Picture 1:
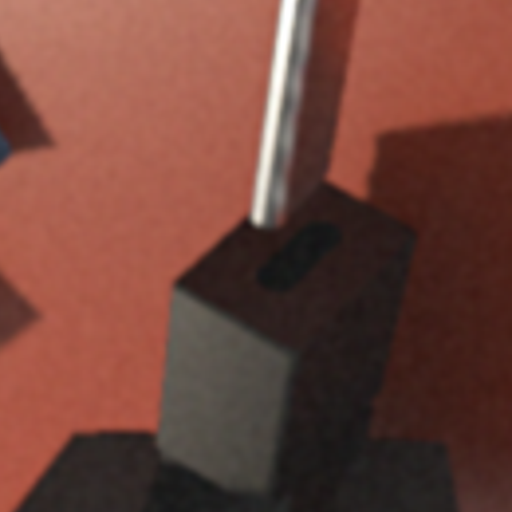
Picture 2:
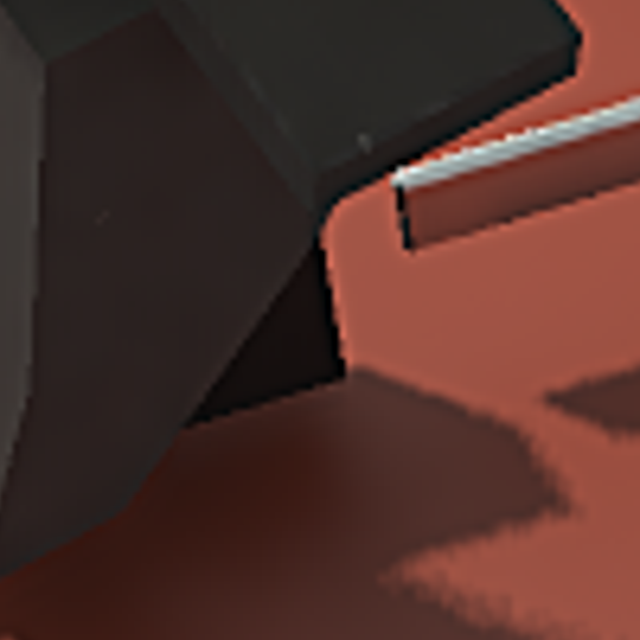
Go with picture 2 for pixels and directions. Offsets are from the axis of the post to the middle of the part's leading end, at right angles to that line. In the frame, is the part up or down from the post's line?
It's down from the line in the frame.
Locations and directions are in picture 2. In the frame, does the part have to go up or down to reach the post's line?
It has to go up in the frame.
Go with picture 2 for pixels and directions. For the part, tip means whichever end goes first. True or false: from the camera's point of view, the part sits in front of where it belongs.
False
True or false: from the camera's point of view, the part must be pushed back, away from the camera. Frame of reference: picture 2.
False
